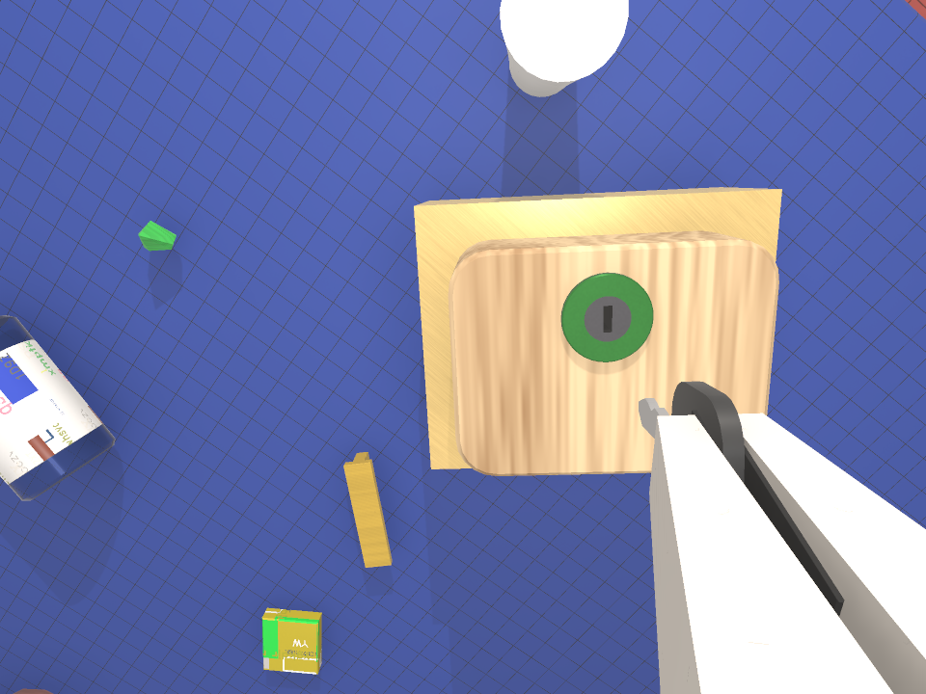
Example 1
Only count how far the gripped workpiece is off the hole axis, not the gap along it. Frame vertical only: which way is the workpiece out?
Toward the bottom

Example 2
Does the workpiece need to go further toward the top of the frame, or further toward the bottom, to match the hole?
Further toward the top

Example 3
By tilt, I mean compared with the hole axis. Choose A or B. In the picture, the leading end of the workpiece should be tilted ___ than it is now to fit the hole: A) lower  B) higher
B

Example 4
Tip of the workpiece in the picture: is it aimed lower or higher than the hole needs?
lower
